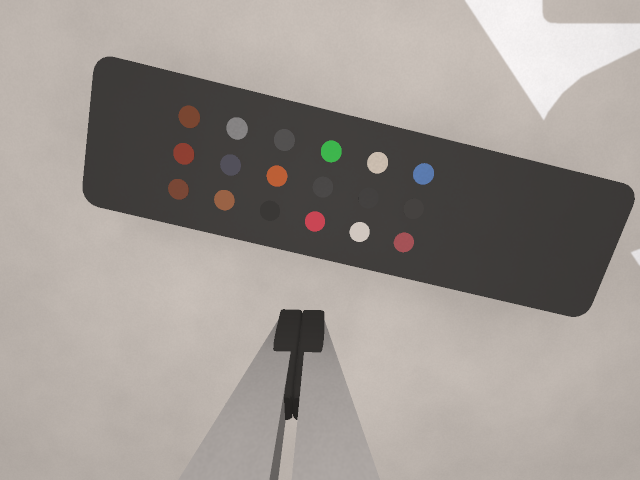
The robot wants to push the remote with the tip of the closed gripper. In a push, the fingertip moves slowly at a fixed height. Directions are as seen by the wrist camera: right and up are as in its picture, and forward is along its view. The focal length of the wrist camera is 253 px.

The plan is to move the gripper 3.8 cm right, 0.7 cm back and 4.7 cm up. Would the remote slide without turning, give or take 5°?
No

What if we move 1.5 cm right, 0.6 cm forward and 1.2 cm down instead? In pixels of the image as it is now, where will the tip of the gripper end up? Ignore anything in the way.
[339, 344]

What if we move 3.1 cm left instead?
[225, 319]
